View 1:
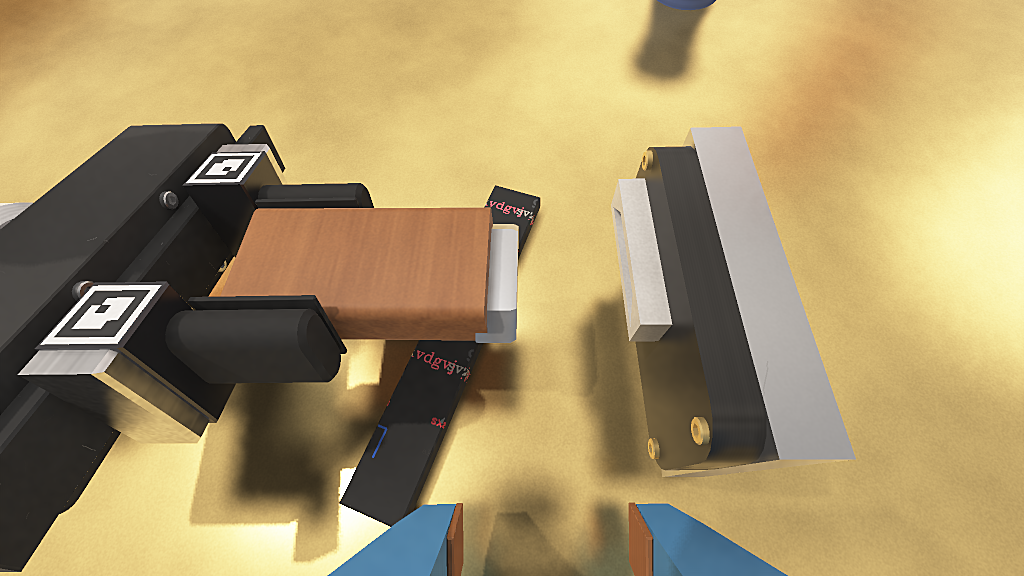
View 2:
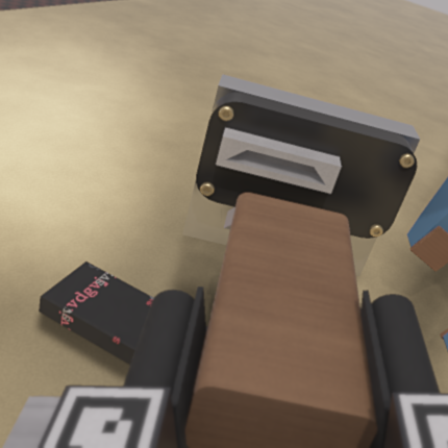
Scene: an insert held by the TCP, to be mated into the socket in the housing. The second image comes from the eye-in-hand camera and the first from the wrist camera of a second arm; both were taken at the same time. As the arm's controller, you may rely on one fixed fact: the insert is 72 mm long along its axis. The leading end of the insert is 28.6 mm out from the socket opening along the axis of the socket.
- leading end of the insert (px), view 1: (517, 273)
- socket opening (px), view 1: (623, 257)
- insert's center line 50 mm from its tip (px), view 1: (333, 272)
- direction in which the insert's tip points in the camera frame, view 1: [1.00, 0.00, -0.04]
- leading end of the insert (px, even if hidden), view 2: (288, 214)
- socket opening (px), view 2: (278, 165)
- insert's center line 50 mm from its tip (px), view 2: (282, 341)
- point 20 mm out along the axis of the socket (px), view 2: (277, 195)
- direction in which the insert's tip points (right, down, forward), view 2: [0.04, -0.42, 0.91]
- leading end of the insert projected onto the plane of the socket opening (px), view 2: (289, 169)
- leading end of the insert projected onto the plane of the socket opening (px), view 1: (625, 271)
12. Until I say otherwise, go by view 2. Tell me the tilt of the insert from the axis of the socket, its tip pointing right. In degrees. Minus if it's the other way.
+1
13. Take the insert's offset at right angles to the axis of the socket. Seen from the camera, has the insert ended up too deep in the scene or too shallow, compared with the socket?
Too deep
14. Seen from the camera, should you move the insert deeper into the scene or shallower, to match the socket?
Shallower
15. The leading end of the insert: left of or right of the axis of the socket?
right
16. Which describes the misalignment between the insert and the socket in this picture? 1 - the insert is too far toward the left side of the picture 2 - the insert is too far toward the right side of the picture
2
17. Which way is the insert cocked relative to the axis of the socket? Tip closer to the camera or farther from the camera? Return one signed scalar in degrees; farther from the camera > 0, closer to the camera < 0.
0
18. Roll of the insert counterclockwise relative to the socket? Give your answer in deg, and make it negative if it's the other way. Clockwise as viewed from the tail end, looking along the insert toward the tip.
+2
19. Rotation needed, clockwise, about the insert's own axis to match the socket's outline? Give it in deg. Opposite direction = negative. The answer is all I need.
+2
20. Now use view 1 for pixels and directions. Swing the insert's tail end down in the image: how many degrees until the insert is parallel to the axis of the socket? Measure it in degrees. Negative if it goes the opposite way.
+1
